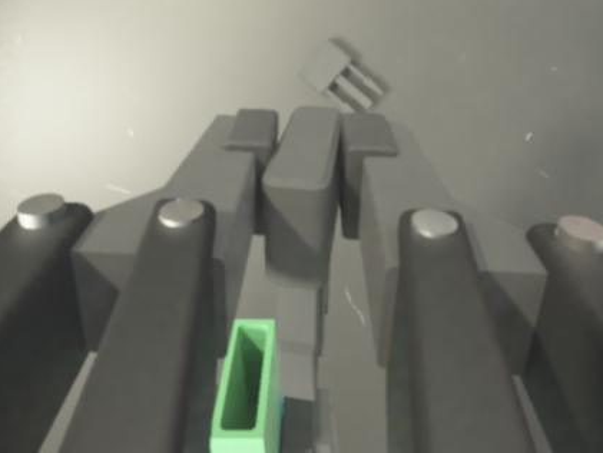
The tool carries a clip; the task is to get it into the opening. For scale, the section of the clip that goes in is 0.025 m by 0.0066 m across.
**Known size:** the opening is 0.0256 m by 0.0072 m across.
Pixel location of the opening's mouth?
(246, 371)
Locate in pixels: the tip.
(306, 346)
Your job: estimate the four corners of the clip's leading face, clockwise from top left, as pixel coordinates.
(299, 302), (329, 305), (315, 401), (278, 395)
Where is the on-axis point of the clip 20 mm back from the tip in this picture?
(307, 263)
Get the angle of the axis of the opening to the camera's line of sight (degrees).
40.1
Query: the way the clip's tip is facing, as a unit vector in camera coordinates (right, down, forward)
[0.00, 0.93, 0.37]
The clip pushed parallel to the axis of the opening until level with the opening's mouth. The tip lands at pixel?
(309, 389)
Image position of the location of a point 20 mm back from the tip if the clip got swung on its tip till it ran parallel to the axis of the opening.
(301, 264)
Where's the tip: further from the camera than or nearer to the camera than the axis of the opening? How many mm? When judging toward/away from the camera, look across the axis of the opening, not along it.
6.3 mm nearer
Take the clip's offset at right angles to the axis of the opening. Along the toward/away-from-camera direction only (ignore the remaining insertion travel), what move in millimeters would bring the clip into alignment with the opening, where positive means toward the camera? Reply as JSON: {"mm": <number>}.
{"mm": -6.3}
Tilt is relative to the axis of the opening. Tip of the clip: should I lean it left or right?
Right.
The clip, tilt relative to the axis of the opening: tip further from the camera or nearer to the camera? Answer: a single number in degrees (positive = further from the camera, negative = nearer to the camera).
-0.1
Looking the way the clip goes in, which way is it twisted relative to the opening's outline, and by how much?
Clockwise, 7.4°
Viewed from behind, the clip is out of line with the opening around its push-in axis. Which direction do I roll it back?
Counterclockwise
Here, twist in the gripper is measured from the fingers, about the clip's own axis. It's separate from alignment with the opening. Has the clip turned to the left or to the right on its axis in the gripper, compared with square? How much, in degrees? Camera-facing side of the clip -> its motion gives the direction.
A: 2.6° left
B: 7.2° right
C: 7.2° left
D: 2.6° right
C
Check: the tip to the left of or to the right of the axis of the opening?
right
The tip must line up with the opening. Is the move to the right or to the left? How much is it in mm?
12.8 mm left
